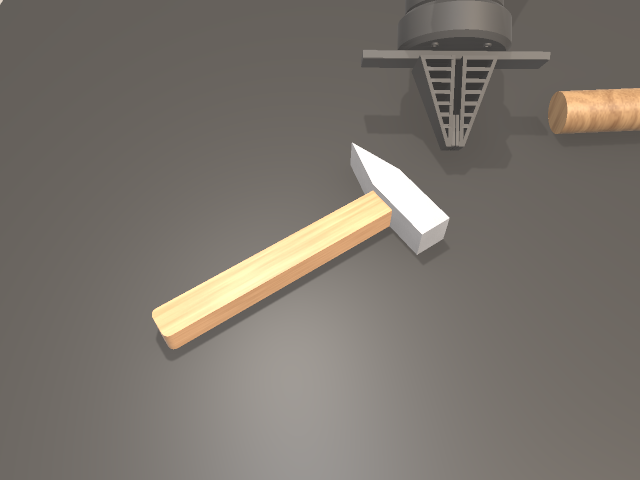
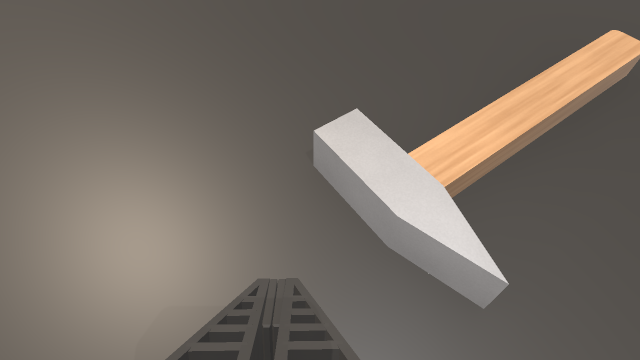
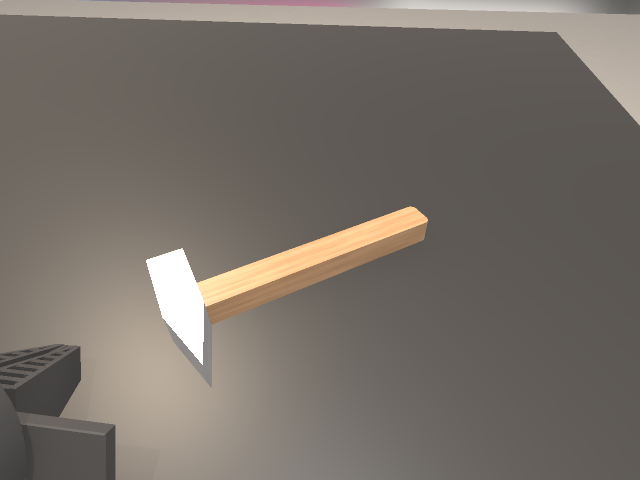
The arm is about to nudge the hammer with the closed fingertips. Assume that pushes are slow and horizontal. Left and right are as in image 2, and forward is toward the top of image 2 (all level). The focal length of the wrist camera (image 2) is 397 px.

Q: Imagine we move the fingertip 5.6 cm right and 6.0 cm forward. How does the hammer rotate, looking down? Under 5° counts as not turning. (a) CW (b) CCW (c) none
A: c

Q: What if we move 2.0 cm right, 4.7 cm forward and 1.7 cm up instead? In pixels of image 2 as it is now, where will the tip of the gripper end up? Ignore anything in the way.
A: (343, 151)

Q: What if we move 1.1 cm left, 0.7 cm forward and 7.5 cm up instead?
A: (184, 104)

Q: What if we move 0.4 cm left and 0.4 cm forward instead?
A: (268, 289)
